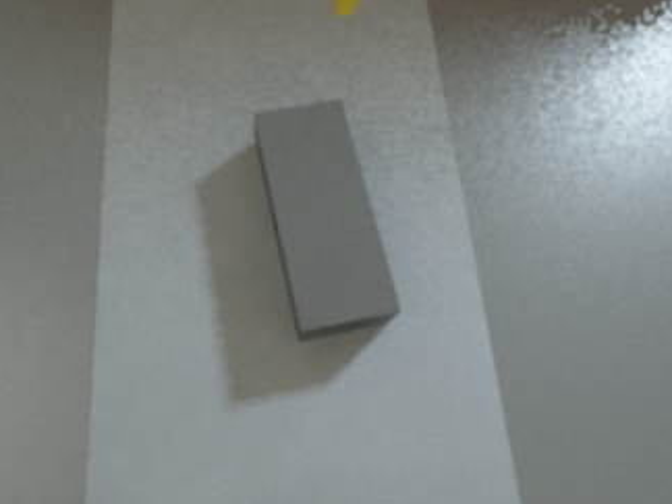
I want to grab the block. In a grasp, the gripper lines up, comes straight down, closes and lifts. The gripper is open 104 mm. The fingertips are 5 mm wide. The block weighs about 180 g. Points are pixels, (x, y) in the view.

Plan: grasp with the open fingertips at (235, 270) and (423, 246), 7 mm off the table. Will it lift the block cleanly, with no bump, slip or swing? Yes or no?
Yes
